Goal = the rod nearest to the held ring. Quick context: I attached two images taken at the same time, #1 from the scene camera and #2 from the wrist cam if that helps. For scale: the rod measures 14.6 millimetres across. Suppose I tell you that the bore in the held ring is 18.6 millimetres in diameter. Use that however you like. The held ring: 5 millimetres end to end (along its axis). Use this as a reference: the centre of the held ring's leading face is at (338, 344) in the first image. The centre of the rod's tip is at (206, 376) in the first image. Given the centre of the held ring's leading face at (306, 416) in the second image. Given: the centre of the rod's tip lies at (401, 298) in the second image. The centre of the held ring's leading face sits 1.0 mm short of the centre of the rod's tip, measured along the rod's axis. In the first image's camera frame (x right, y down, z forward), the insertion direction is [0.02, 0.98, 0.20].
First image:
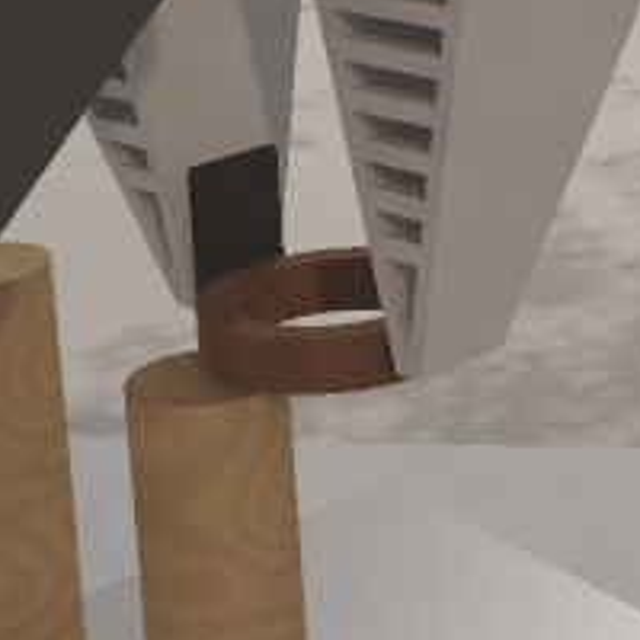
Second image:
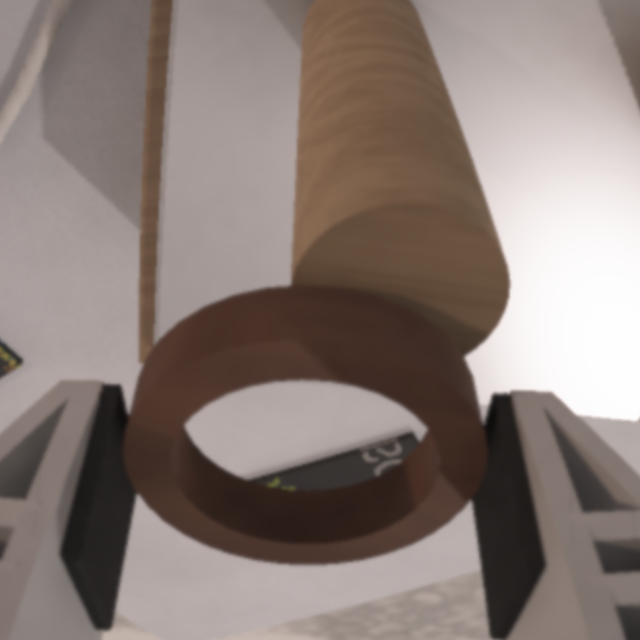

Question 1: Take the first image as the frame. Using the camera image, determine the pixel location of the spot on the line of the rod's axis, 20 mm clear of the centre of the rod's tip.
(189, 166)
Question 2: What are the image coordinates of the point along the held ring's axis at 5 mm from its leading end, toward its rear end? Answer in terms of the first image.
(335, 293)
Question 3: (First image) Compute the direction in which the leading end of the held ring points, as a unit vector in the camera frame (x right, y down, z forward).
[0.02, 0.98, 0.20]
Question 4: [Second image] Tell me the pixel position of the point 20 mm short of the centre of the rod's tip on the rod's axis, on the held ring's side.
(432, 567)
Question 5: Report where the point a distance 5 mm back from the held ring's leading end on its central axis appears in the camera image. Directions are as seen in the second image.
(305, 470)
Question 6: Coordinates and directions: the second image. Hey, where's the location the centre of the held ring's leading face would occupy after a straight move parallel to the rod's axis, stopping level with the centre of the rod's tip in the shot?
(306, 406)
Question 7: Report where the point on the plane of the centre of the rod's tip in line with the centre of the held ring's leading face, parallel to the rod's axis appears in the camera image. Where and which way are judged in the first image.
(339, 355)
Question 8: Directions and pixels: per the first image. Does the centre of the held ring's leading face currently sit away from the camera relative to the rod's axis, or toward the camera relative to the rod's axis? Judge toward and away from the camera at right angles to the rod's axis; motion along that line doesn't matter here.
away
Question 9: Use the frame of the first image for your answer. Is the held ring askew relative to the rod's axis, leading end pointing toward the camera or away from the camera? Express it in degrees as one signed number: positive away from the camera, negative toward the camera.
0.0
